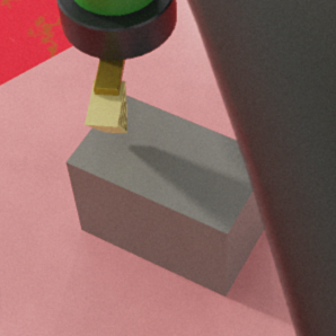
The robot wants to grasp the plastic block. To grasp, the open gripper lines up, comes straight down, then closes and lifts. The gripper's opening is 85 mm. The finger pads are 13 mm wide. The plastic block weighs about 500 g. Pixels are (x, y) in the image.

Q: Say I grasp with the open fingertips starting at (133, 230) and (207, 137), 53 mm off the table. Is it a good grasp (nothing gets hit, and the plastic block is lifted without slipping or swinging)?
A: Yes.
